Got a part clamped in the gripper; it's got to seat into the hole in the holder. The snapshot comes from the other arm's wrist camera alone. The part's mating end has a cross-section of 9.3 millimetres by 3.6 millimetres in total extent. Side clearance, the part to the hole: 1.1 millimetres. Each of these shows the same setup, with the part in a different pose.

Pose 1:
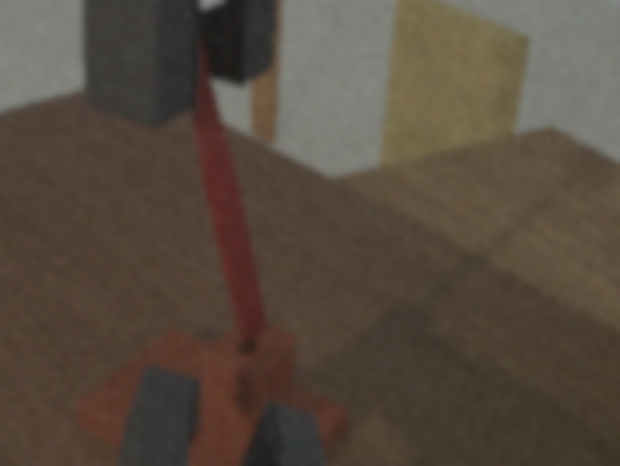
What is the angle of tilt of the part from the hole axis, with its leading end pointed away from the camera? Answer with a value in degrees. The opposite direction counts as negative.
+13.8
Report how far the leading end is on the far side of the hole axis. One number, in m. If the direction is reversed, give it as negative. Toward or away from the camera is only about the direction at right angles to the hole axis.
+0.004
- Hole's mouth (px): [251, 344]
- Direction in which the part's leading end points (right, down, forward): [0.17, 0.69, 0.71]
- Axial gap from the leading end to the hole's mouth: 0.001 m

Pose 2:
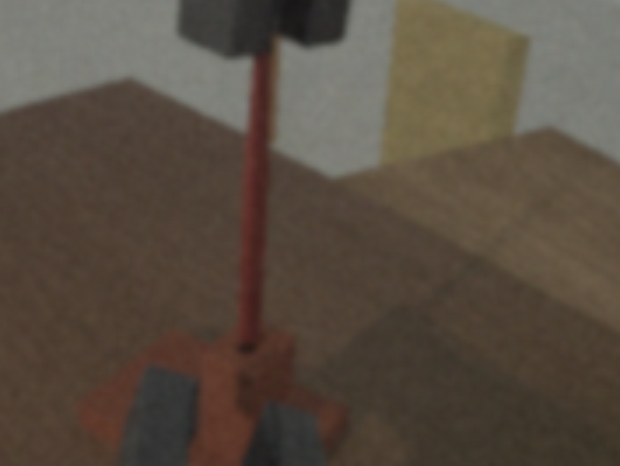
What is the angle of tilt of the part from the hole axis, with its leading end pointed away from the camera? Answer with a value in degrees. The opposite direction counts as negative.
+0.1
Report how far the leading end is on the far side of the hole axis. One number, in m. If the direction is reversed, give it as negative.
0.000
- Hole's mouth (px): [251, 344]
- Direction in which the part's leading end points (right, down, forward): [-0.02, 0.84, 0.54]
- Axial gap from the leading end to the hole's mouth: 0.002 m

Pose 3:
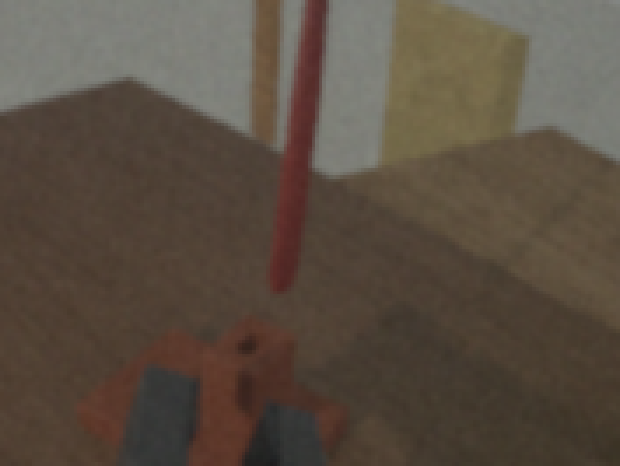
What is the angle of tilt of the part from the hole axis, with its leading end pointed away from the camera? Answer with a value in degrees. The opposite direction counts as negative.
-5.0
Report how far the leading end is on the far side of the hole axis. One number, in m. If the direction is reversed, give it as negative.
-0.005
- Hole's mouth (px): [251, 344]
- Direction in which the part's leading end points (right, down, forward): [-0.08, 0.88, 0.46]
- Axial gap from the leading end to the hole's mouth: 0.023 m

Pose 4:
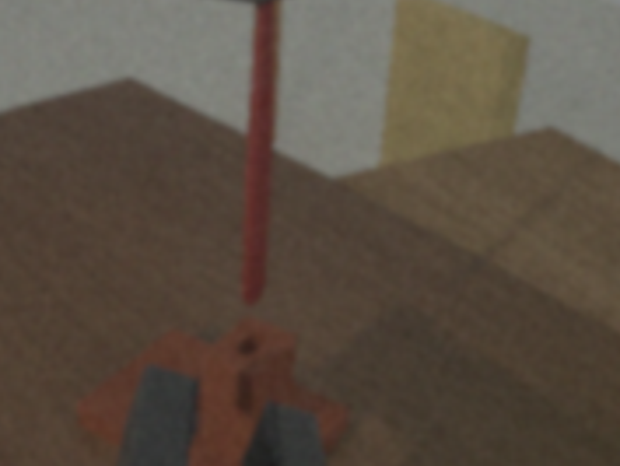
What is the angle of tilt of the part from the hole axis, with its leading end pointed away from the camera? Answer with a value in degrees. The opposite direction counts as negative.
0.0
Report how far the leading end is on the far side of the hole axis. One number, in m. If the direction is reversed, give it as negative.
0.000
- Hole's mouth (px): [251, 344]
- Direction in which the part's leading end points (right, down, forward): [-0.02, 0.84, 0.54]
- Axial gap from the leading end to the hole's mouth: 0.015 m

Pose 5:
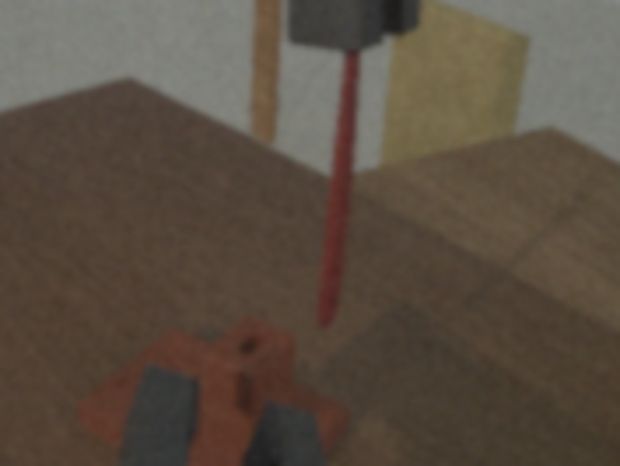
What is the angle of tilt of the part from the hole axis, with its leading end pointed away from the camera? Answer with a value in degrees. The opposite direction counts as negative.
0.0
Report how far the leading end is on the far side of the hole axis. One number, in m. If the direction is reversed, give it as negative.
+0.012
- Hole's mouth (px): [251, 344]
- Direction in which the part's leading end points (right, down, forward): [-0.02, 0.84, 0.54]
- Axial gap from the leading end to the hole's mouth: 0.001 m

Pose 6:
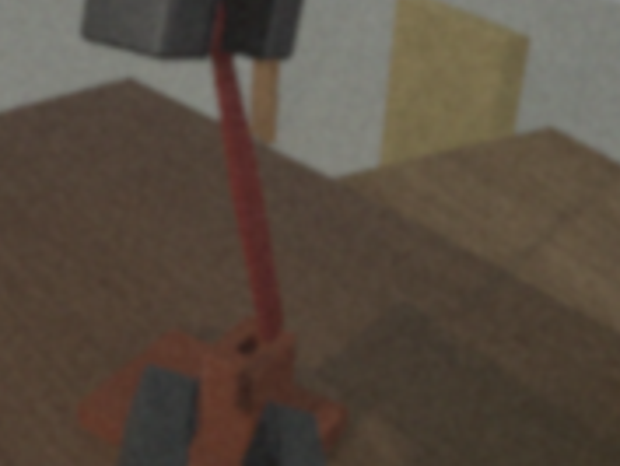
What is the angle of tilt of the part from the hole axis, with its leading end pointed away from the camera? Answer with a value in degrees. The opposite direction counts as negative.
+13.1
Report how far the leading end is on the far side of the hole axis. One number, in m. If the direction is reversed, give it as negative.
-0.011
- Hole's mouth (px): [251, 344]
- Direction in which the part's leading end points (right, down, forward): [0.16, 0.70, 0.70]
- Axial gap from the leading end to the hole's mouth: 0.012 m

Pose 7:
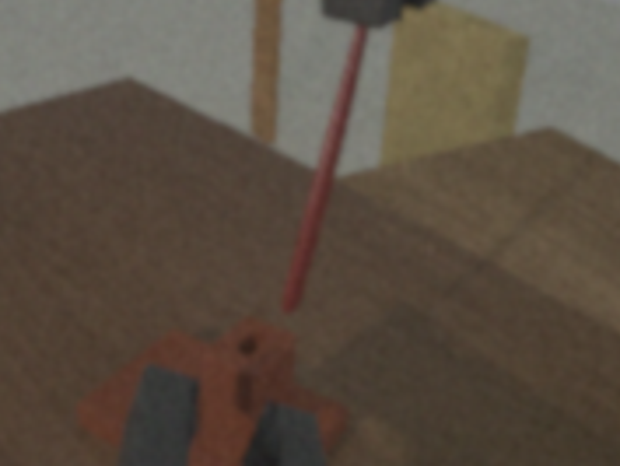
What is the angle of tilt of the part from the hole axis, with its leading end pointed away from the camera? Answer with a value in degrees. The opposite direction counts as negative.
-19.1
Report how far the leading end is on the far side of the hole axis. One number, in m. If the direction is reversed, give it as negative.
+0.009
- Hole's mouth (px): [251, 344]
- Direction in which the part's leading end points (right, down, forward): [-0.23, 0.94, 0.24]
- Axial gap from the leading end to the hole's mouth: 0.006 m

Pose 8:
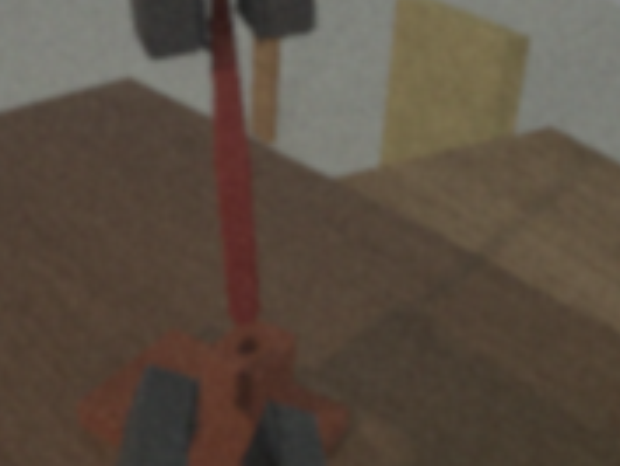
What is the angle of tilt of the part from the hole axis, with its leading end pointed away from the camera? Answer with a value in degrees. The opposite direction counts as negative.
+6.9
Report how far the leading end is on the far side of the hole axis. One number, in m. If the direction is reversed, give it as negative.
0.000
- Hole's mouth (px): [251, 344]
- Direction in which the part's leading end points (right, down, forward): [0.08, 0.77, 0.63]
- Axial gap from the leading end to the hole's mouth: 0.007 m
